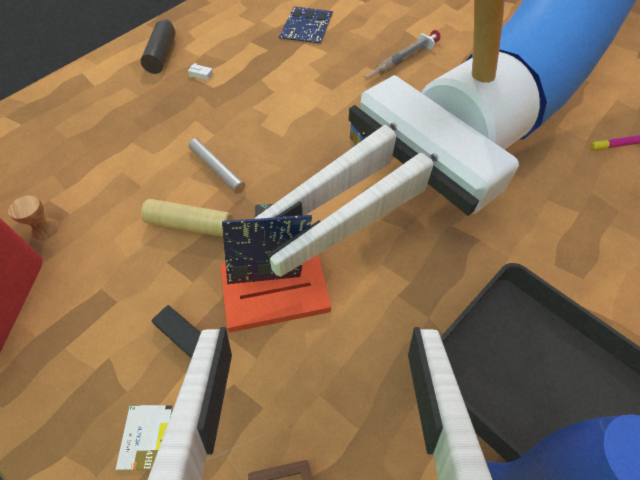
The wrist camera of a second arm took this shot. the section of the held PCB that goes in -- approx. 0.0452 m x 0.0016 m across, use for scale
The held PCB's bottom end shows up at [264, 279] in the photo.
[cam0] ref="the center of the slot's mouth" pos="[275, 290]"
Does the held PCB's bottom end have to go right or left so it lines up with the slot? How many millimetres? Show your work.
Lower end at [264, 279], slot at [275, 290]
Gap along the axis ≈ 14.4 mm
Pushed straight in, it lands at [266, 290]
Its miss has a component of 8.6 px left
Scale that way ≈ 1.55 px/mm
Offset = 8.6 / 1.55 = 5.5 mm
Answer: 5.5 mm right
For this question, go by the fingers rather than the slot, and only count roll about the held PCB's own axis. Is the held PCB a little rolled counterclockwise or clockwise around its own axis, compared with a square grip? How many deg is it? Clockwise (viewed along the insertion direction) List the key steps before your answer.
Across its lower end, its midline runs from [227, 283] to [299, 276]
Square in the fingers, that would run from [233, 298] to [292, 262]
So it's rolled about 28° clockwise
Answer: 28° clockwise
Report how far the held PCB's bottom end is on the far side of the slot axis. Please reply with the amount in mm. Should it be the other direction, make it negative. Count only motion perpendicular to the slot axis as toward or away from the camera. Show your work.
Lower end at [264, 279], slot at [275, 290]
Gap along the axis ≈ 14.4 mm
Pushed straight in, it lands at [266, 290]
Its miss has a component of 2.6 px away from the camera
Scale that way ≈ 1.38 px/mm
Offset = 2.6 / 1.38 = 1.9 mm
Answer: 1.9
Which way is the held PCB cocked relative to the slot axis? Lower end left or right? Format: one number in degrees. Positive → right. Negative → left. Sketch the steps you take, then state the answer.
Lower end at [264, 279]
50 mm back along its center line: [267, 232]
If it were straight, that would be at [253, 235]
The difference has a component of 13.7 px right
At about 1.93 px/mm, that's 13.7 / 1.93 = 7.1 mm
Its tail end leans asin(7.1 / 50) = 8° that way, so its lower end points left
Answer: -8
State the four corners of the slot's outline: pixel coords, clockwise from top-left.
[239, 295], [310, 282], [310, 285], [240, 299]
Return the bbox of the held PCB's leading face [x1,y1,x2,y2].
[227, 275, 299, 284]
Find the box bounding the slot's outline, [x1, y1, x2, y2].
[239, 282, 310, 299]
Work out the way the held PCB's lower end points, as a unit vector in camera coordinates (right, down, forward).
[-0.14, 0.57, 0.81]
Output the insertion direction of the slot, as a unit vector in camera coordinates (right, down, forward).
[0.00, 0.55, 0.84]
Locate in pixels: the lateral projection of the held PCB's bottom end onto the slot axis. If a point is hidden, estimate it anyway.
[273, 280]
